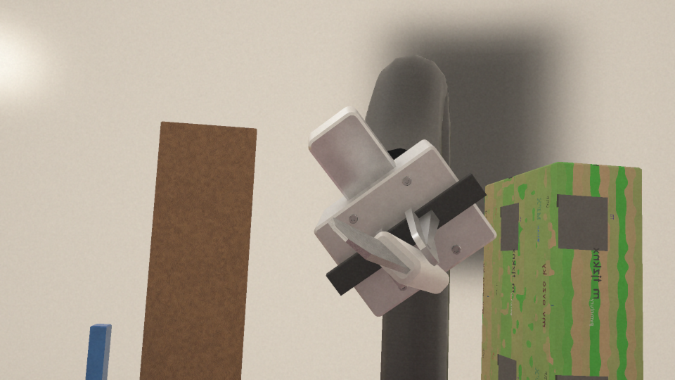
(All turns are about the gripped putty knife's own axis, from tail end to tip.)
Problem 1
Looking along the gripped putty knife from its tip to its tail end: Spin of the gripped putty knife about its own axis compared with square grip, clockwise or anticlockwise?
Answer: Anticlockwise

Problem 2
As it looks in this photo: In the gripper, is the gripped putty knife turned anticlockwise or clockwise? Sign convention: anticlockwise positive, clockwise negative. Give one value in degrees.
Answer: 13

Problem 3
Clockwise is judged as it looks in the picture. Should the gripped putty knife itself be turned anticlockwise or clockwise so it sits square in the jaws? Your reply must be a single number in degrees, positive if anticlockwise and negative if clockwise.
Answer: -13
